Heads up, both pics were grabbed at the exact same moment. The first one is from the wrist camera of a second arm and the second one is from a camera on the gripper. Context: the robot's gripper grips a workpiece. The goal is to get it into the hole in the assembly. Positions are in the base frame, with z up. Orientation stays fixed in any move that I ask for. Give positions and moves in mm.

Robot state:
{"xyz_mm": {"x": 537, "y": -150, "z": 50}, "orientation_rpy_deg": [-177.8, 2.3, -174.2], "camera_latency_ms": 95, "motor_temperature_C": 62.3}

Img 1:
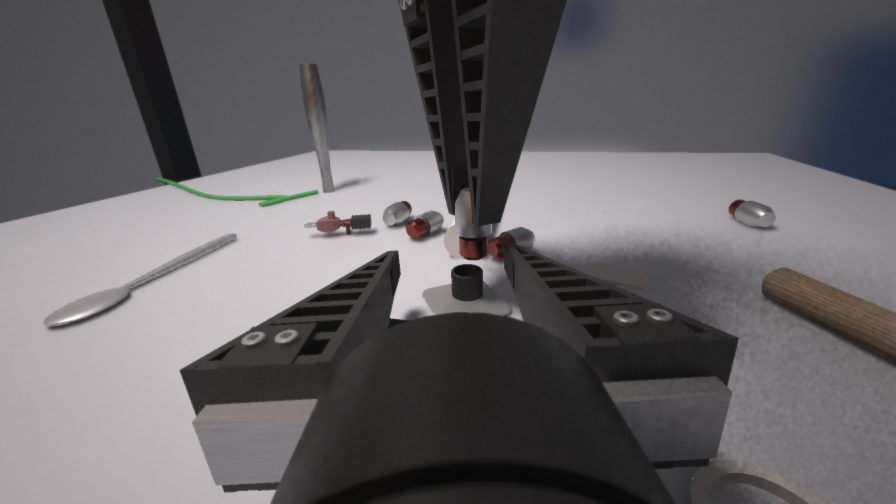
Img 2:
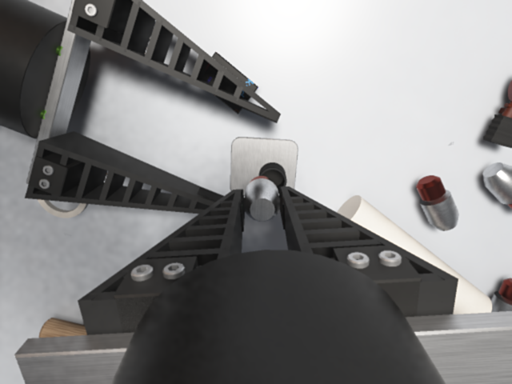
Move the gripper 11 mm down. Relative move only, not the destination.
{"x": 0, "y": 0, "z": -11}
